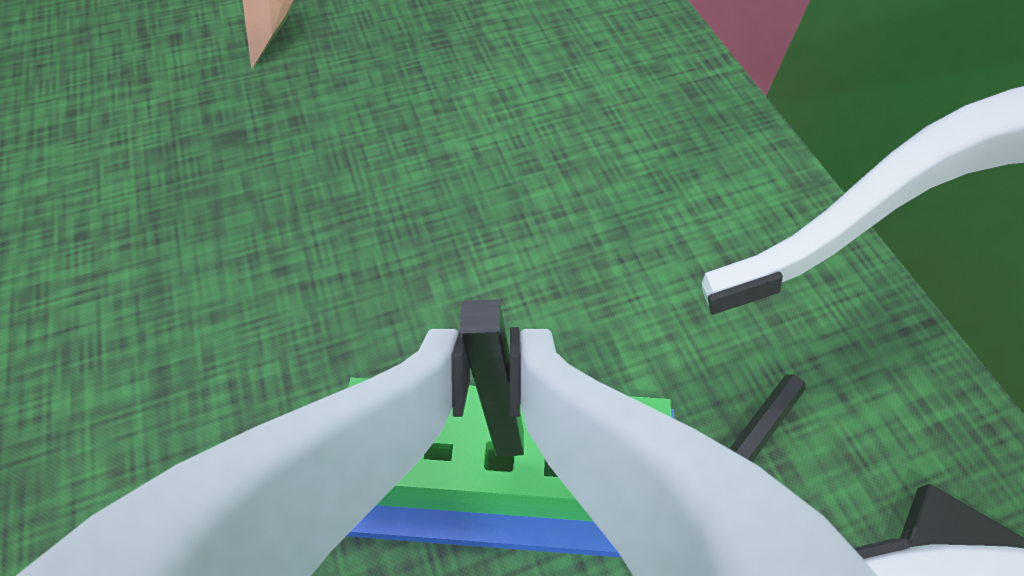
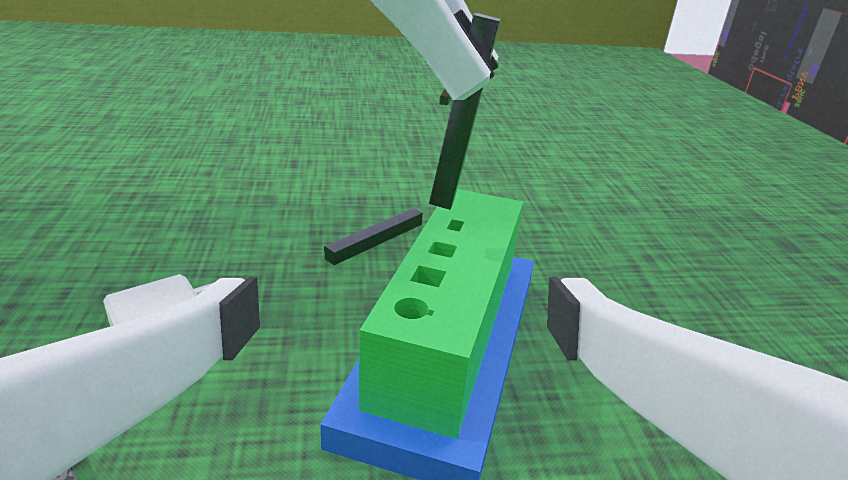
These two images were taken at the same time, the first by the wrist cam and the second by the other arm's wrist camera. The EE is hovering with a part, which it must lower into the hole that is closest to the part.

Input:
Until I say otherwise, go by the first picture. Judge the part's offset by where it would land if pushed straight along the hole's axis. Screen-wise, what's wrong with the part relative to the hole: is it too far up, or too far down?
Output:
It's too far down on the screen.
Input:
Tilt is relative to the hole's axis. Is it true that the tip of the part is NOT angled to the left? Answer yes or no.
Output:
yes
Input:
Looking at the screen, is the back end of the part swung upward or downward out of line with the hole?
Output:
upward
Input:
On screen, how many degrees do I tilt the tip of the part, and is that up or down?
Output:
7°, up
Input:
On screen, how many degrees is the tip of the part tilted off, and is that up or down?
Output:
7°, down
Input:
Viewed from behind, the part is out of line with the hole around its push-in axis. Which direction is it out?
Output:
Counterclockwise
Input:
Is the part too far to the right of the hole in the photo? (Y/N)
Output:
Y
